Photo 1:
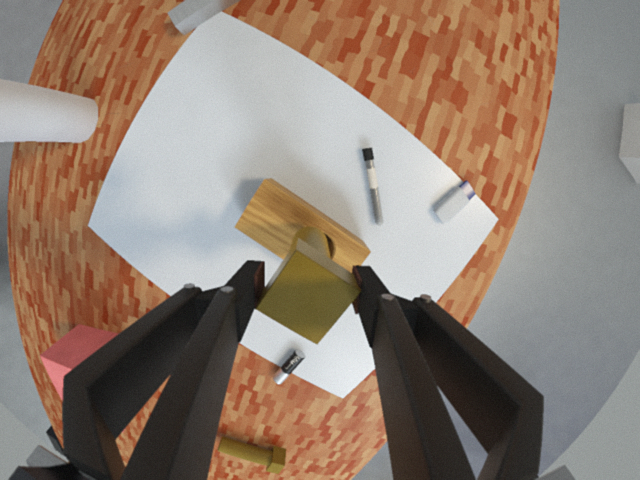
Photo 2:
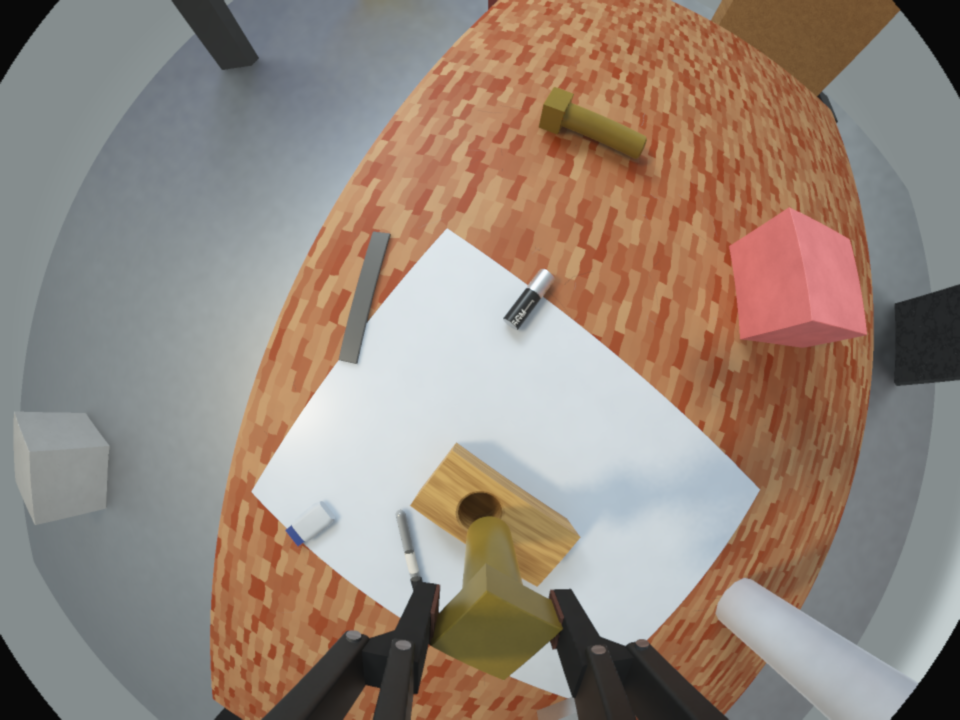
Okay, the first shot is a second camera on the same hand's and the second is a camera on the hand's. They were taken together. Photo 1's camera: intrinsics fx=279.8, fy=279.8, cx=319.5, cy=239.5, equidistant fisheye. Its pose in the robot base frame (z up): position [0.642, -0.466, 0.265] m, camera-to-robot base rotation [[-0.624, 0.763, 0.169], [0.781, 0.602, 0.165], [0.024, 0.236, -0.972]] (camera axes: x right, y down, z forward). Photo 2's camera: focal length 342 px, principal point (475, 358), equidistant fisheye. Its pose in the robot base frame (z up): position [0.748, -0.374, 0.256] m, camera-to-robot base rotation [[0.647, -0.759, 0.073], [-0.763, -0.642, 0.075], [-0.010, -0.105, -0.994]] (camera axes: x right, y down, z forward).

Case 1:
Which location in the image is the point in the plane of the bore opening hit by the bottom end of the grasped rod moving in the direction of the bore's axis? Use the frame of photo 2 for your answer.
(488, 526)

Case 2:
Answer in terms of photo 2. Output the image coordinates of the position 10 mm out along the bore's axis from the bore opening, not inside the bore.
(480, 518)

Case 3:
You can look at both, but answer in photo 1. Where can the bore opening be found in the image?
(316, 248)

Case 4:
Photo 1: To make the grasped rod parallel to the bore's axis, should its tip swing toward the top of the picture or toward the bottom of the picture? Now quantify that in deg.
0°

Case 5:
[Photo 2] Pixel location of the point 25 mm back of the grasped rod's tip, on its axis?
(490, 552)

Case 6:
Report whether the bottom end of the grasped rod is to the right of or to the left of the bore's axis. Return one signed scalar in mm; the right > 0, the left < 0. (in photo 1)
-6

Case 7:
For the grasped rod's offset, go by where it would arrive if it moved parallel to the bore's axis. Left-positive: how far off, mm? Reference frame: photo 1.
6 mm

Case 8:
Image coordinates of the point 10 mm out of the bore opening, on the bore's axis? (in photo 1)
(316, 252)

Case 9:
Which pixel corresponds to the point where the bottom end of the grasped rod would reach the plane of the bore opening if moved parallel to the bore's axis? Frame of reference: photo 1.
(309, 238)

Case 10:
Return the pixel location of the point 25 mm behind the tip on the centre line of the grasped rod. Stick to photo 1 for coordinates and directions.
(309, 252)

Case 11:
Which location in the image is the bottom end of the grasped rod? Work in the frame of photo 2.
(488, 535)

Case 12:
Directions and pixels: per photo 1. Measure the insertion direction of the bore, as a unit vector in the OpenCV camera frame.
[-0.02, -0.24, 0.97]

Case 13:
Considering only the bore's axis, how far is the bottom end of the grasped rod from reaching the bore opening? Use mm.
15 mm

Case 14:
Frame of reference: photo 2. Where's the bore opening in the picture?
(480, 513)

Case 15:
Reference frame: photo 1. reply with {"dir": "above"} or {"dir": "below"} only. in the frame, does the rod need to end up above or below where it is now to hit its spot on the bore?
{"dir": "below"}

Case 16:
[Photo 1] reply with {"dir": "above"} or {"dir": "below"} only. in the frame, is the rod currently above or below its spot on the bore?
{"dir": "above"}

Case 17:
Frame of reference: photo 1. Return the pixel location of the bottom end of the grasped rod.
(309, 243)
